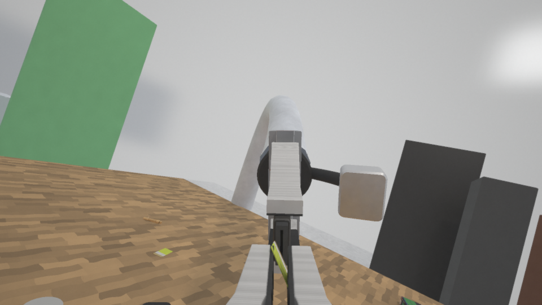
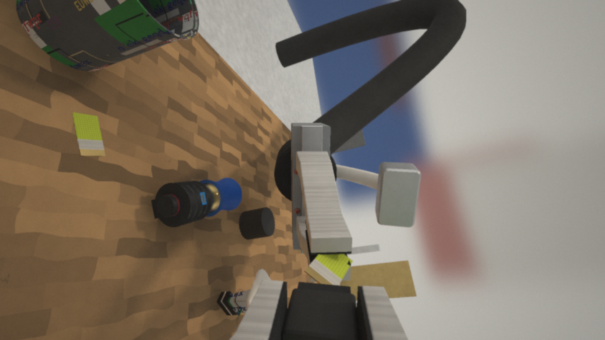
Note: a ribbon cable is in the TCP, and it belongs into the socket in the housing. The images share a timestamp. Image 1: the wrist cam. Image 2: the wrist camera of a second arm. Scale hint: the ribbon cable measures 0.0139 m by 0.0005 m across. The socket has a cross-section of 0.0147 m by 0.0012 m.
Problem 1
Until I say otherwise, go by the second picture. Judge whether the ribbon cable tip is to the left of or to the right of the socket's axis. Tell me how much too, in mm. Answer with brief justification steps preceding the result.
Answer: Tip at [318, 282], socket at [324, 290]
Gap along the axis ≈ 4.5 mm
Pushed straight in, it lands at [317, 290]
Its miss has a component of 6.6 px left
Scale that way ≈ 2.71 px/mm
Offset = 6.6 / 2.71 = 2.4 mm
So: left, 2.4 mm
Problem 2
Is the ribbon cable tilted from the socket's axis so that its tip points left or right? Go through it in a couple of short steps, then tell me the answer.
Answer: Tip at [318, 282]
20 mm back along its center line: [336, 258]
If it were straight, that would be at [321, 255]
The difference has a component of 14.4 px right
At about 2.19 px/mm, that's 14.4 / 2.19 = 6.6 mm
Its tail end leans asin(6.6 / 20) = 19° that way, so its tip points left
So: left
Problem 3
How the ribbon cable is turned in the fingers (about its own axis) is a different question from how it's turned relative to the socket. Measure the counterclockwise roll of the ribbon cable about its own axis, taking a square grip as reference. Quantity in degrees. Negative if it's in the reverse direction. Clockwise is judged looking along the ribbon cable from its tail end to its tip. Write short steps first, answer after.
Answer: Across its tip, its midline runs from [304, 271] to [333, 294]
Square in the fingers, that would run from [302, 277] to [335, 288]
So it's rolled about 26° counterclockwise
So: 26
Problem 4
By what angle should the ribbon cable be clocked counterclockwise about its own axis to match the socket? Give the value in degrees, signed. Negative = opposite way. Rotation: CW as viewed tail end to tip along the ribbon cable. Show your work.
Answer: Across its tip, its midline runs from [304, 271] to [333, 294]
Matched to the socket, that would run from [302, 277] to [335, 287]
So it's rolled about 26° counterclockwise
So: -26
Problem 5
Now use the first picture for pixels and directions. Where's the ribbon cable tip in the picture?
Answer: [281, 255]
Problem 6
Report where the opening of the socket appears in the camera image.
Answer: [281, 245]
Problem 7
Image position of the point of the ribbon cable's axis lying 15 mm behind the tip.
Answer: [280, 261]
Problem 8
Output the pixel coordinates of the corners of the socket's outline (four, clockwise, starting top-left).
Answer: [280, 230], [283, 230], [282, 261], [279, 260]
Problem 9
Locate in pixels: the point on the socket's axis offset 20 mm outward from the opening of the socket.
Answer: [280, 269]
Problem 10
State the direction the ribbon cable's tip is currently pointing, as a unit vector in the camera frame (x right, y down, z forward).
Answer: [0.06, 0.28, 0.96]
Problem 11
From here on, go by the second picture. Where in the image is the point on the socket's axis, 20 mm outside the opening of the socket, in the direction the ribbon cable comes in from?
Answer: [326, 260]
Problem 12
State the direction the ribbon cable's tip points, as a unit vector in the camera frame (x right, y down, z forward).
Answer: [-0.46, 0.18, -0.87]
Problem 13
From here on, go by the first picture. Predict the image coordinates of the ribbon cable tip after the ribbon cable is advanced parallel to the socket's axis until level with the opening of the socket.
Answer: [281, 250]
